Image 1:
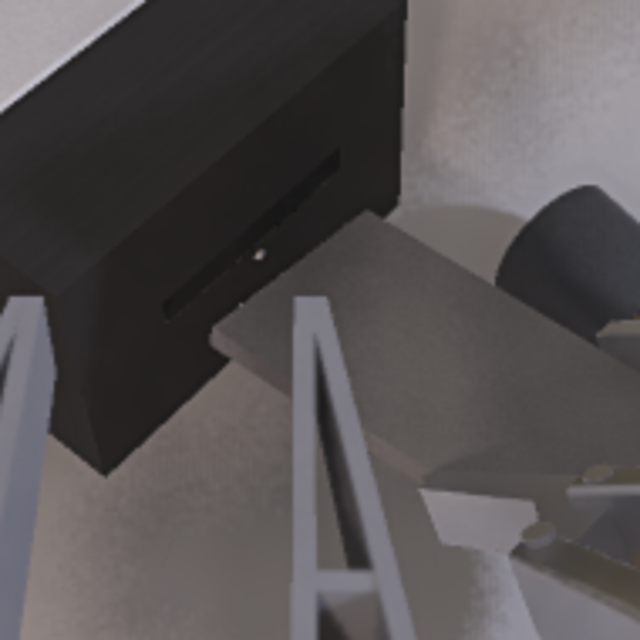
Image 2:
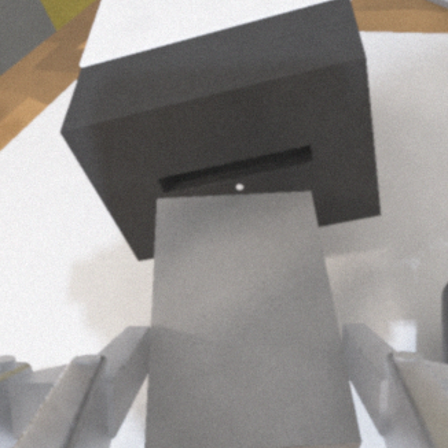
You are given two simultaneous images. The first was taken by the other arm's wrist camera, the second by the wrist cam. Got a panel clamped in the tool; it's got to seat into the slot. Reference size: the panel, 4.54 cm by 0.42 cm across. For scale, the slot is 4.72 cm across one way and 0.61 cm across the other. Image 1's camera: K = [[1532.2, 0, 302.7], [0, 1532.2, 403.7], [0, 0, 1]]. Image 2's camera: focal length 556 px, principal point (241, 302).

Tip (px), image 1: (291, 273)
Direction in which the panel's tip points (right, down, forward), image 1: [-0.78, -0.52, 0.34]
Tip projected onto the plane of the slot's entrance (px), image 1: (254, 248)
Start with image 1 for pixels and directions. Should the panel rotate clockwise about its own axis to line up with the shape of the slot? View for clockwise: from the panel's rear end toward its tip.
No
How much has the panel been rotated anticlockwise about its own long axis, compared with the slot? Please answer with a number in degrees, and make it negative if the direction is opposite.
-14.2
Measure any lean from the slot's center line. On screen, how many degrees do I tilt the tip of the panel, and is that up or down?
2.0°, up
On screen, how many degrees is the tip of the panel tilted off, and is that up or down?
2.0°, down
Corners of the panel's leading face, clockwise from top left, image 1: (211, 326), (366, 208), (362, 225), (208, 344)
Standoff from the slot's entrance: 0.0089 m
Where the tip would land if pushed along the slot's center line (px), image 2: (234, 180)
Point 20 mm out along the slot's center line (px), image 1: (341, 290)
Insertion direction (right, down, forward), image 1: [-0.75, -0.54, 0.37]
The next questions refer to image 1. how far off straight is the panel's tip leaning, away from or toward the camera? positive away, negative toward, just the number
-2.5°
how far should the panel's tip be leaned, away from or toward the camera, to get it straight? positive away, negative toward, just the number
+2.5°
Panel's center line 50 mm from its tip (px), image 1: (522, 419)
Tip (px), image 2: (234, 199)
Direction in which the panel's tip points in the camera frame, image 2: [-0.06, -0.79, 0.61]
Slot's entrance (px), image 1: (256, 232)
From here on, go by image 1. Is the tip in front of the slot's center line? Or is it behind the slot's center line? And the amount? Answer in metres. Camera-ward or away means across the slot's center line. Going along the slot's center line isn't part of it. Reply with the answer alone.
Behind, 0.0026 m
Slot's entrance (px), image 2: (234, 171)
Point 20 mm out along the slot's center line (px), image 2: (234, 216)
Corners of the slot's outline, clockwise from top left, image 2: (157, 179), (310, 145), (313, 162), (164, 194)
